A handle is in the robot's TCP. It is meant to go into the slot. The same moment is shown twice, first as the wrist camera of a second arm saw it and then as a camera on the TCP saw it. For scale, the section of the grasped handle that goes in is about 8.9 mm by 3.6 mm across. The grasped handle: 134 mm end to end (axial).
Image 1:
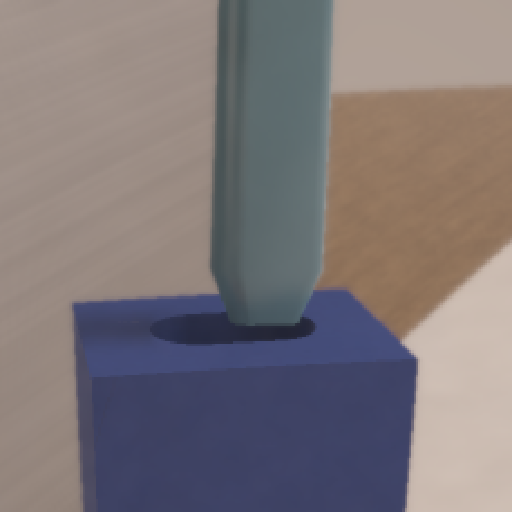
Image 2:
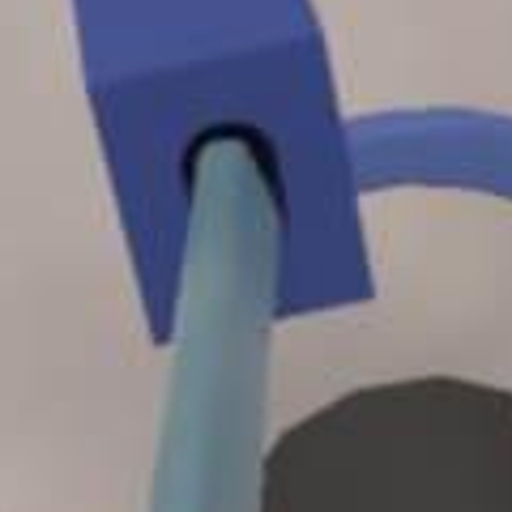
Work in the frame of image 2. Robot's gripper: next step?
Swing the handle's tail end 8.7° to the right and 4.2° further from the camera, pivoting on its leading end. Roll it 13.4° clockwise, as seen from its tail end. Shift the handle 2 mm further from the camera. Then slide it straight in.
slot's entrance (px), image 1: (233, 326)
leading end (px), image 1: (264, 322)
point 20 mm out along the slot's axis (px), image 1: (233, 58)
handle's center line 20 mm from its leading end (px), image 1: (275, 52)
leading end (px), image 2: (242, 171)
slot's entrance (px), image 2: (236, 195)
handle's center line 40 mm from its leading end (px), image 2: (210, 467)
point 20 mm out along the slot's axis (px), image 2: (271, 336)
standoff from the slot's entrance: 0 mm
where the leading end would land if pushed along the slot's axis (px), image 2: (241, 168)
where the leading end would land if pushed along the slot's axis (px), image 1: (264, 328)
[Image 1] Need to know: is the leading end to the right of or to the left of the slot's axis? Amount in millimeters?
right, 2 mm
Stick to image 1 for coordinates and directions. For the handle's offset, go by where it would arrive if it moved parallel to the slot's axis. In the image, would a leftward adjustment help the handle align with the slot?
Yes
